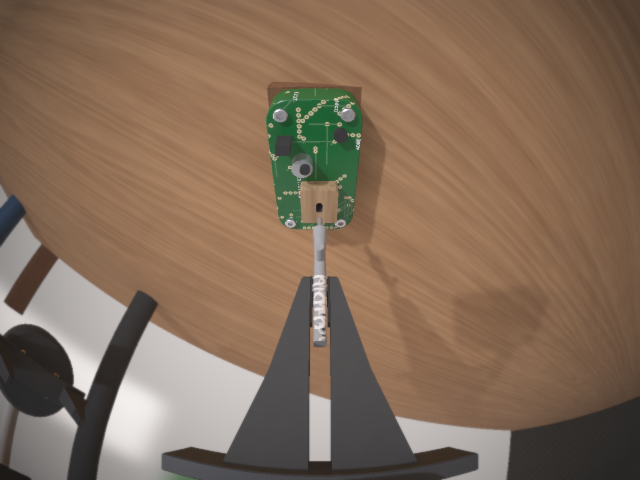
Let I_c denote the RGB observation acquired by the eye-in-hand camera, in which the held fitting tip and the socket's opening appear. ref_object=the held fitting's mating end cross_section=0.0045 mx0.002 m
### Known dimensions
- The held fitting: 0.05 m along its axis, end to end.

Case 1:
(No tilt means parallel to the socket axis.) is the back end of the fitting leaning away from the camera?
yes
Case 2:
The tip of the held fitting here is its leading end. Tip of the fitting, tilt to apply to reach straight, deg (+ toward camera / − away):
-8°
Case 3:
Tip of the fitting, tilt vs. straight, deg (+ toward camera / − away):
8°
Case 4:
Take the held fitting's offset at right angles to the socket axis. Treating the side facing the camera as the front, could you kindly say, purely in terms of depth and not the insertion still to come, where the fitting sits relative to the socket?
Behind it
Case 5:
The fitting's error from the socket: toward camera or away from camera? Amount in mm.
Away from camera, 4.2 mm.
